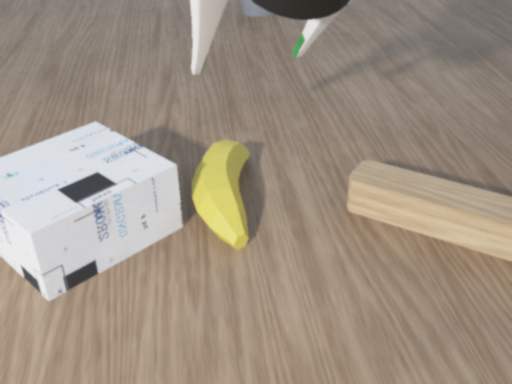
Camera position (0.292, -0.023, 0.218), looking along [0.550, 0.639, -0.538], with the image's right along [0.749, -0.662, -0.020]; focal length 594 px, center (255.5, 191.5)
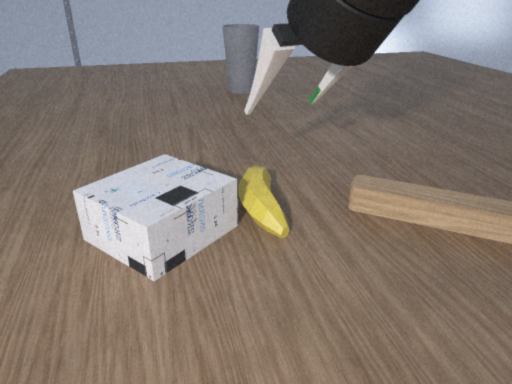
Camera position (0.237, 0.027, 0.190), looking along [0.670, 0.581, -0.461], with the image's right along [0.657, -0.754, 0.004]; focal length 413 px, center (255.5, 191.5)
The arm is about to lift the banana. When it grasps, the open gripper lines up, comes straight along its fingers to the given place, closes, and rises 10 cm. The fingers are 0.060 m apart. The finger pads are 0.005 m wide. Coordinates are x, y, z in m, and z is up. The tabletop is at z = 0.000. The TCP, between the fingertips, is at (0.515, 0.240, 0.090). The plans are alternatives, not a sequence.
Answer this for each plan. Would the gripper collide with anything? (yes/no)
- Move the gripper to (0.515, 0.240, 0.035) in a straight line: no
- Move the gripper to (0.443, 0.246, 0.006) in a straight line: yes
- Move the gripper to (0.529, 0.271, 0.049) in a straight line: no
